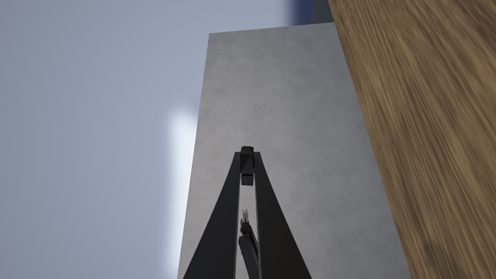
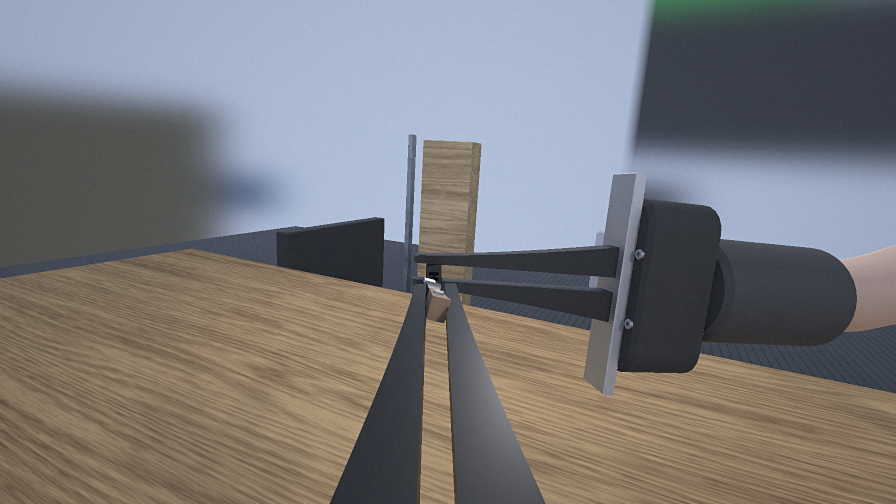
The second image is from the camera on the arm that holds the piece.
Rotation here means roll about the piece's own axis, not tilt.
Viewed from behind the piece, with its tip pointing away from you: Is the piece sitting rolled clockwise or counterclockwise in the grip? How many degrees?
clockwise, 16°

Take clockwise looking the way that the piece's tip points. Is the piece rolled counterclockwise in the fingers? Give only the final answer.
no

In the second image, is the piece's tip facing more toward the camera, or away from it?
away

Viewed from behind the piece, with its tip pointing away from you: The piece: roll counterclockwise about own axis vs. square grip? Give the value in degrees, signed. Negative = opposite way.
-16
